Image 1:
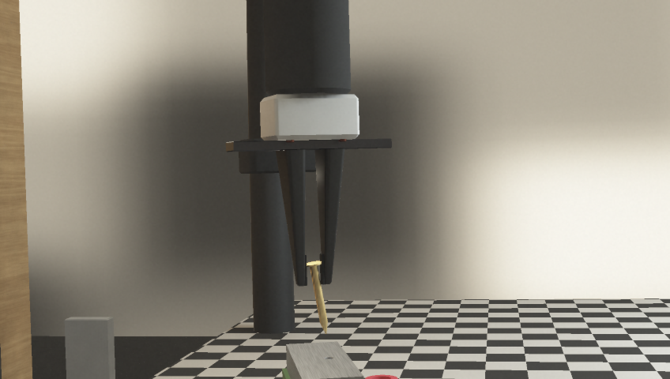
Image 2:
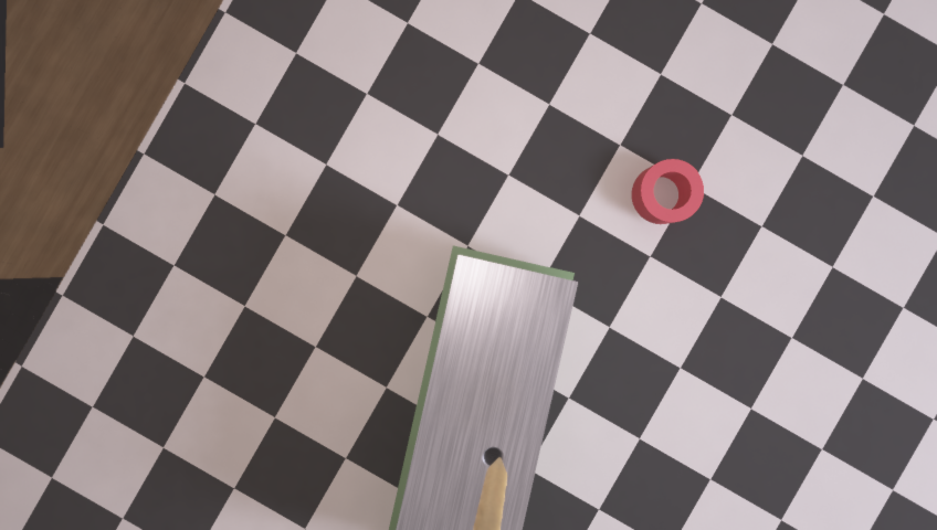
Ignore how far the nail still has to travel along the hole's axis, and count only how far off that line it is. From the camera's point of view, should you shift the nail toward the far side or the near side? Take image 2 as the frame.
The far side
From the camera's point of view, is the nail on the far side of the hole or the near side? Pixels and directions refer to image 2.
The near side
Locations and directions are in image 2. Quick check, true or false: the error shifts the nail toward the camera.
True
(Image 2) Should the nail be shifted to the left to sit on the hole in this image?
Yes
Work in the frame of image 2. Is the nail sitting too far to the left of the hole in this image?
No
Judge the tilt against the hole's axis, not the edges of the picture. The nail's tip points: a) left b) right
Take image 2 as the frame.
b
